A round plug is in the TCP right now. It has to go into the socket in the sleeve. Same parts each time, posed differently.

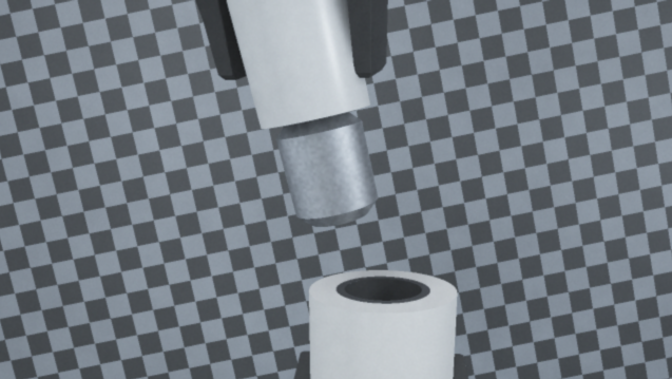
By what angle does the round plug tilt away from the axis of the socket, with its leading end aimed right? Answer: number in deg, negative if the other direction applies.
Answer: 13
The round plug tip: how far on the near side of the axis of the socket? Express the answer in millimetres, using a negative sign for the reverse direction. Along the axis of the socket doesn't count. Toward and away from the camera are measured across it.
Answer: 6.8
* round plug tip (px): (340, 217)
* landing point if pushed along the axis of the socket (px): (340, 302)
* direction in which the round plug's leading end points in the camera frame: [0.20, 0.93, 0.32]

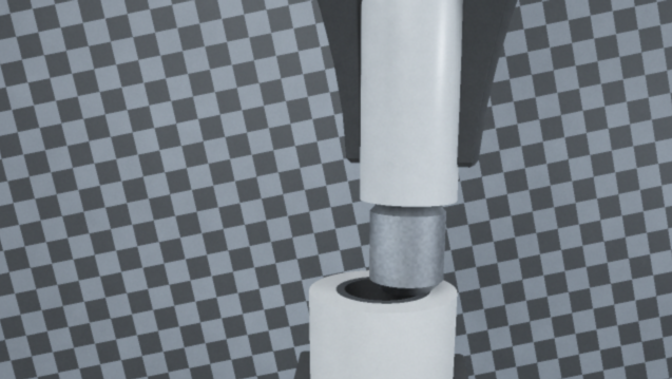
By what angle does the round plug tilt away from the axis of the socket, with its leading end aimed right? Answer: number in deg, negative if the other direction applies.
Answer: 0
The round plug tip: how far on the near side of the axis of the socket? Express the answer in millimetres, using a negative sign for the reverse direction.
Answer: -0.3
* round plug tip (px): (405, 288)
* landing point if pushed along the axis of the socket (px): (405, 289)
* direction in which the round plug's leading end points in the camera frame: [-0.02, 0.97, 0.25]

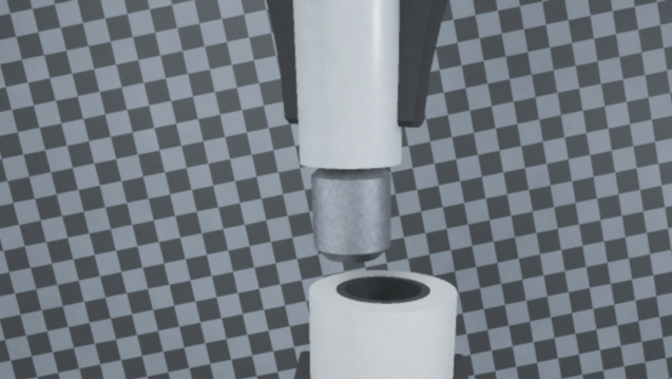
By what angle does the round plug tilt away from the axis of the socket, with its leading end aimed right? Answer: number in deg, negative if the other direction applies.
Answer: 1
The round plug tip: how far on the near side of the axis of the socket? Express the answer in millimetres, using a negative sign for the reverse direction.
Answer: 1.1
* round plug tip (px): (352, 255)
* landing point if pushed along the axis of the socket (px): (352, 290)
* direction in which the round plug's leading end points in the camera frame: [0.00, 0.96, 0.28]

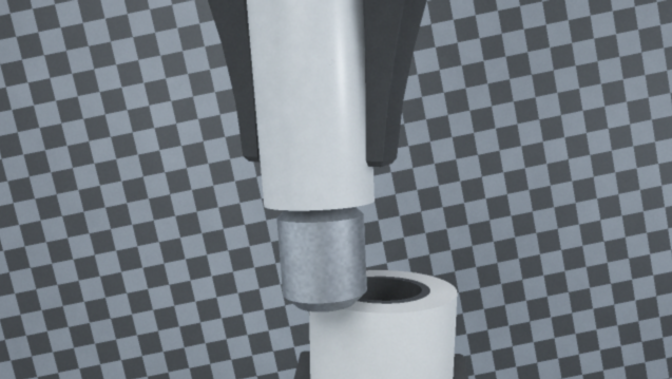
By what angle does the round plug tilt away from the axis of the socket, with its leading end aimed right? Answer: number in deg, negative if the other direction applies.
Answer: 3
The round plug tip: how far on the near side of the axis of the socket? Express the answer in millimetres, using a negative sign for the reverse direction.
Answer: 9.6
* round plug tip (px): (325, 303)
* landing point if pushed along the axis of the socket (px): (325, 308)
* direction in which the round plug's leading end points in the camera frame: [0.03, 0.97, 0.23]

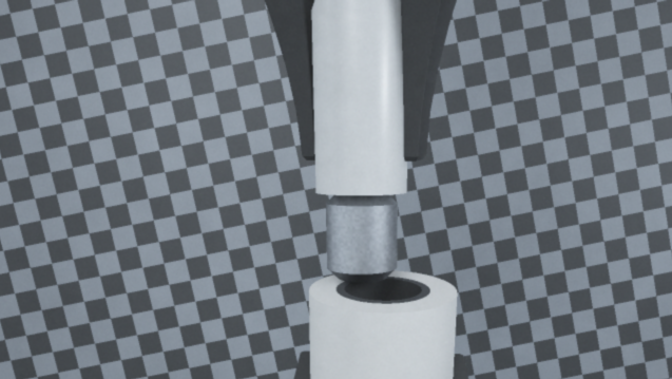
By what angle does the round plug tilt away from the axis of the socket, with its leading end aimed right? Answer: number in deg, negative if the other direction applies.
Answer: 1
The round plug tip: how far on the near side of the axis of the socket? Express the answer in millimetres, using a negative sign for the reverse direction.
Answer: -5.4
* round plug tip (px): (362, 277)
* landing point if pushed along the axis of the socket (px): (362, 279)
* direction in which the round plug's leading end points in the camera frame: [0.00, 0.98, 0.19]

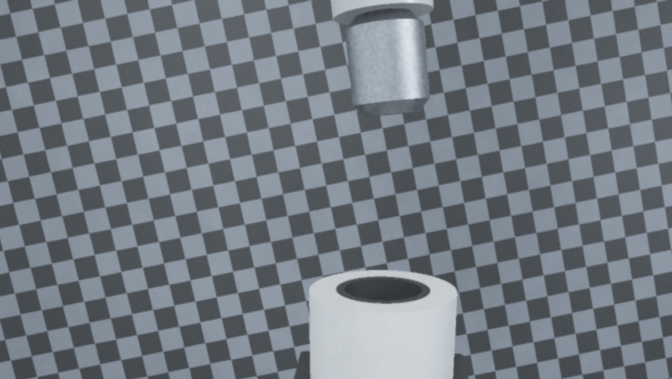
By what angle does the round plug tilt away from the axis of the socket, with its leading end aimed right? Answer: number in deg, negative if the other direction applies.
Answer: 7
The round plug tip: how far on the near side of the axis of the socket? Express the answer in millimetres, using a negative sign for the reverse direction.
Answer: -3.2
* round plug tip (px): (392, 114)
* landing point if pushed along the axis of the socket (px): (389, 283)
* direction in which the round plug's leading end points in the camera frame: [0.10, 0.97, 0.24]

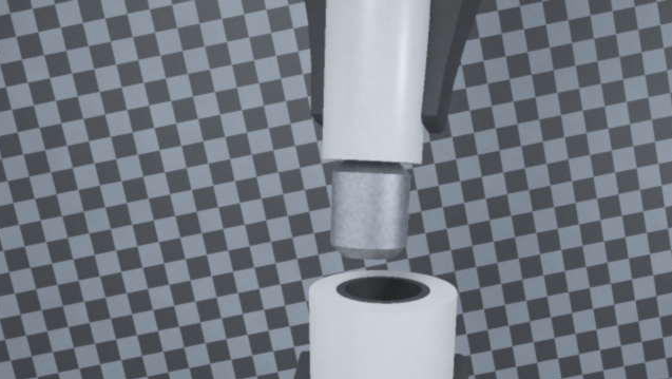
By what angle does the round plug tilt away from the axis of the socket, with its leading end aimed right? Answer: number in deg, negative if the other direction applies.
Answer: -2
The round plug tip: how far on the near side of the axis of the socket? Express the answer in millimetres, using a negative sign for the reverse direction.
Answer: 1.8
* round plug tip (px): (368, 255)
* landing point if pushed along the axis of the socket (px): (367, 292)
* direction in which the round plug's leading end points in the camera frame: [-0.04, 0.99, 0.16]

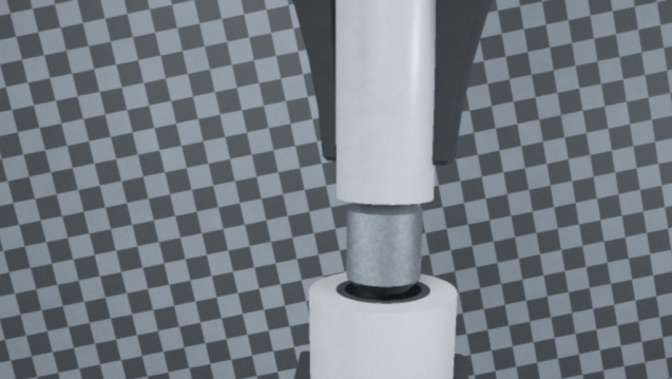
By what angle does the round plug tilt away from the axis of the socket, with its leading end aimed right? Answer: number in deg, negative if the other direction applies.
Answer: 0
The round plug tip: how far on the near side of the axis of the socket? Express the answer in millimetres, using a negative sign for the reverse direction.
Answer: 0.0
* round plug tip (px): (383, 286)
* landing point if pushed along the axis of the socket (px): (383, 289)
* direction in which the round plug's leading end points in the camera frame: [-0.02, 0.97, 0.25]
